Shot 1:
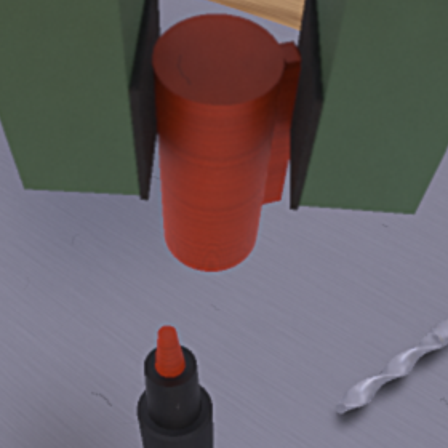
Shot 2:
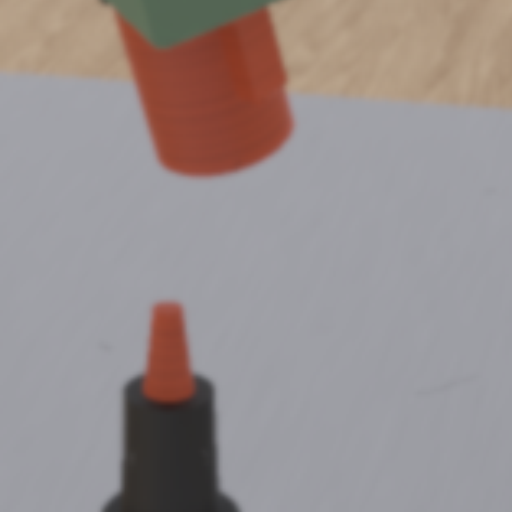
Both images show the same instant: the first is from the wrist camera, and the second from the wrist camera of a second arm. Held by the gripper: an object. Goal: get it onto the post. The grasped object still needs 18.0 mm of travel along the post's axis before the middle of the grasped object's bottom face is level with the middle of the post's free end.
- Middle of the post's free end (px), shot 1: (167, 332)
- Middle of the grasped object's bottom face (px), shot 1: (210, 231)
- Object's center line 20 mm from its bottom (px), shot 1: (214, 137)
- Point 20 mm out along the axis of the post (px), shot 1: (157, 235)
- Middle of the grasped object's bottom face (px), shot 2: (225, 140)
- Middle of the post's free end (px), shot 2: (167, 307)
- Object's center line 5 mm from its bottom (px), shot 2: (211, 91)
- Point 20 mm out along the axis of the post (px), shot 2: (164, 99)
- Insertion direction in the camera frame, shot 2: [0.03, 0.94, 0.34]
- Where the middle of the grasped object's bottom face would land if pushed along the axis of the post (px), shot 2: (226, 330)
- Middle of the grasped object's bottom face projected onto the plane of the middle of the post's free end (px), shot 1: (212, 318)
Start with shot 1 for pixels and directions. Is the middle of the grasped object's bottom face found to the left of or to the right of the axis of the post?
Right
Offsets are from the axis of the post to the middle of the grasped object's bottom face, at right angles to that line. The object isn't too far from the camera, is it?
Yes, it is.
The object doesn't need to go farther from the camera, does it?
No, it doesn't.
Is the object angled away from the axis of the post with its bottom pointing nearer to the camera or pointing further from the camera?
Further
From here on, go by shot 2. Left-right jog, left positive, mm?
5.3 mm
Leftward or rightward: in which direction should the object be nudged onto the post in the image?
Leftward
